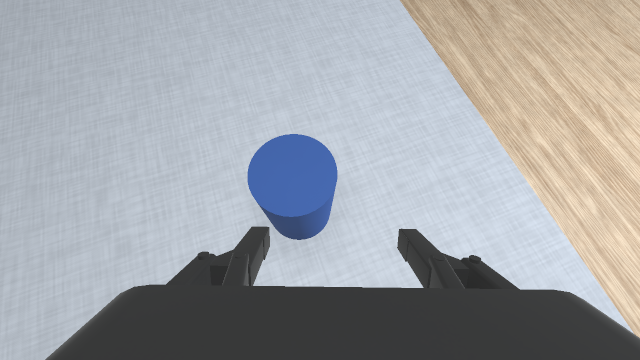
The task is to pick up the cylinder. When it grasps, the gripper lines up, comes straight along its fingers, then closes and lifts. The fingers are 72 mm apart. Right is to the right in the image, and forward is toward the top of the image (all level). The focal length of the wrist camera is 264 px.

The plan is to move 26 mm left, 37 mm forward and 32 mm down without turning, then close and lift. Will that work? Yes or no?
Yes

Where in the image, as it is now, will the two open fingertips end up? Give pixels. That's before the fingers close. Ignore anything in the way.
[244, 192] and [343, 194]

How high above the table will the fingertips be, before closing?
79 mm
